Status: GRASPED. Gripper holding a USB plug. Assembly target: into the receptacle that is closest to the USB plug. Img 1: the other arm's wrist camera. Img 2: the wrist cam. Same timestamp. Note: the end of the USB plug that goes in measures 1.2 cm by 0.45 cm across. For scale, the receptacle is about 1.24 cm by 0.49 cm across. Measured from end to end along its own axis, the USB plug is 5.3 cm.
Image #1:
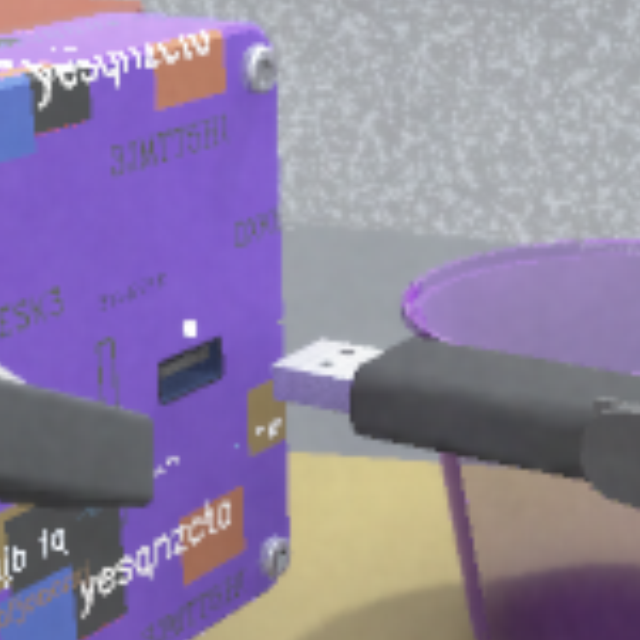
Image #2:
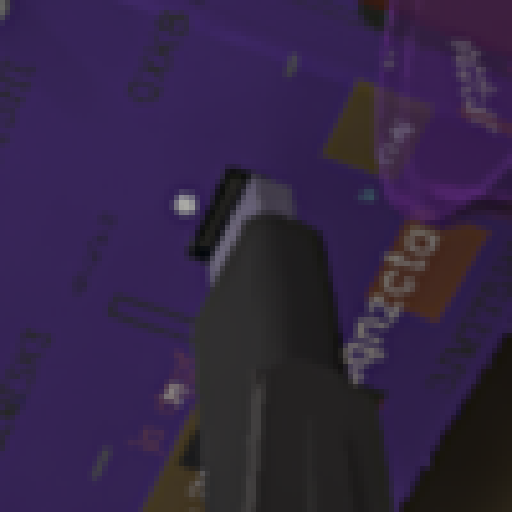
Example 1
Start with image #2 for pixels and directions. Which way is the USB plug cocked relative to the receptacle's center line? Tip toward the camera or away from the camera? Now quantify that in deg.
Away, 3 deg
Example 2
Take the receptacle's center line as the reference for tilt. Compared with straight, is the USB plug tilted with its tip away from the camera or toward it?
It's tilted with its tip away from the camera.
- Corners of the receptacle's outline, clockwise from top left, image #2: (229,167), (270,181), (227,268), (188,255)
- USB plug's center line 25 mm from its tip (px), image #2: (265,356)
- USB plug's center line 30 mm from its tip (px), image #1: (520,410)
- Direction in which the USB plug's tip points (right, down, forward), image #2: [-0.05, -0.56, 0.83]
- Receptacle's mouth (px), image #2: (228,218)
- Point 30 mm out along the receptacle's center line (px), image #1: (399,411)
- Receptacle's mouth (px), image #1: (191,370)
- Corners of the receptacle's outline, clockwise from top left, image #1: (159,364), (219,338), (221,375), (161,403)
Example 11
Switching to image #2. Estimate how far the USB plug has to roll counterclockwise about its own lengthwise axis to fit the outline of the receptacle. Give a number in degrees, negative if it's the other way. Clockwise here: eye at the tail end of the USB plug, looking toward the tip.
1
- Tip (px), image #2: (249,227)
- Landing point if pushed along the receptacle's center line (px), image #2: (247,172)
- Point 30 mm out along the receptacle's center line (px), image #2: (230,378)
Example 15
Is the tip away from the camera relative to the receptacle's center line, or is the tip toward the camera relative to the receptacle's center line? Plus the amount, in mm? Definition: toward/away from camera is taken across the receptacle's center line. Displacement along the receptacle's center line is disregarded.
Toward, 5.9 mm
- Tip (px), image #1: (296,368)
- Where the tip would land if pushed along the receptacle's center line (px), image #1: (221,354)
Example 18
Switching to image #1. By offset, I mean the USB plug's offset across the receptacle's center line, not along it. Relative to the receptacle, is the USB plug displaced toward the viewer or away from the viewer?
Away from the viewer
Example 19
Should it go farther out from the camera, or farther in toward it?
Farther in toward the camera, 5.7 mm.
